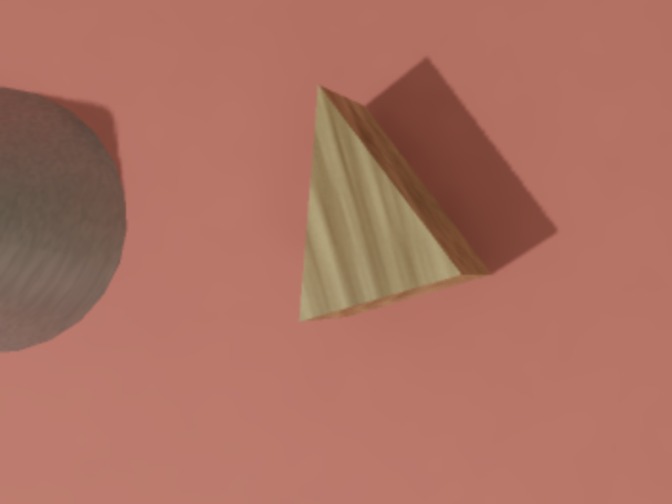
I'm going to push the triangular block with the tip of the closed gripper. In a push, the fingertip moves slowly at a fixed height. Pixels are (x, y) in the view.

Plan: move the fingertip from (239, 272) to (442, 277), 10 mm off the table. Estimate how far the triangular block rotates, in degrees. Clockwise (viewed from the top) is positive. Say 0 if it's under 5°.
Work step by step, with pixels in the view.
In the view, it goes mostly right.
The center of mass is at (381, 229). Projected to the push's height, it's at (387, 230).
The push's line passes below the center of mass.
Pushing right, below the center of mass, turns it counterclockwise.
Answer: -68
